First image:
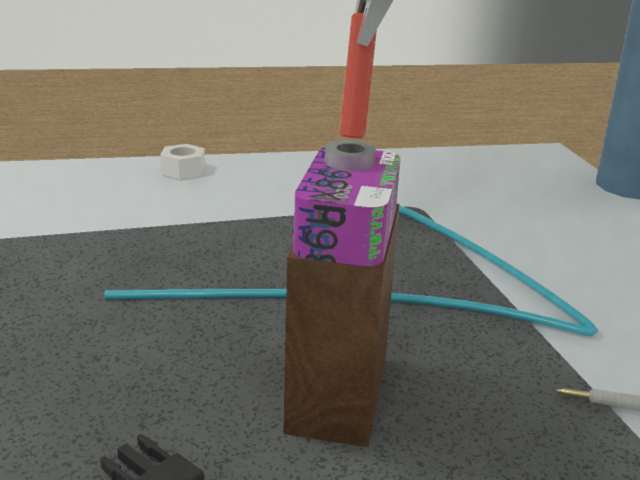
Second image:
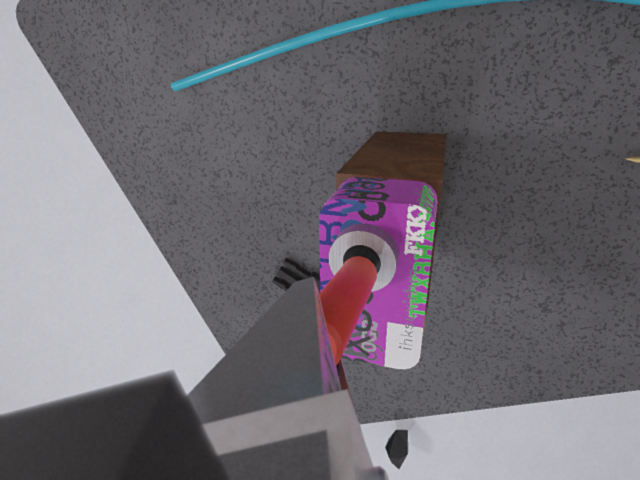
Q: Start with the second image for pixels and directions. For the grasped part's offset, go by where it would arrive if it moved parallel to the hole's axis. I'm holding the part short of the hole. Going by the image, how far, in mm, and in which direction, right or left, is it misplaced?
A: 0.8 mm, right

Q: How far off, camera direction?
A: 0.8 mm too far from the camera.

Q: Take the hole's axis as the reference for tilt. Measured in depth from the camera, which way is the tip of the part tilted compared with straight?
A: Away from the camera
